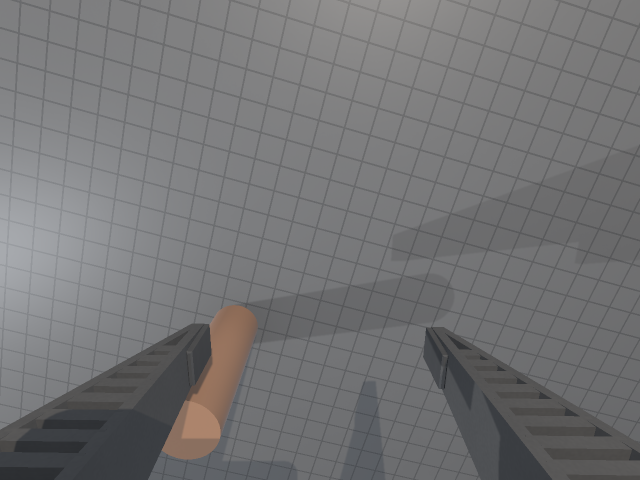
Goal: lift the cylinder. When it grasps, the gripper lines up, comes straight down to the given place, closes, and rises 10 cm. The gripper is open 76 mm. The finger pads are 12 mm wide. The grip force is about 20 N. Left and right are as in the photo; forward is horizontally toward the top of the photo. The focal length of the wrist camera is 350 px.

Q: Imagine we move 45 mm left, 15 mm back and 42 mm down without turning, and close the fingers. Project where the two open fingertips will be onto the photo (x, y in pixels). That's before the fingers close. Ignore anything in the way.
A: [146, 320] and [303, 323]

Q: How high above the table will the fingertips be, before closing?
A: 18 mm

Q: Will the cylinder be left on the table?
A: No
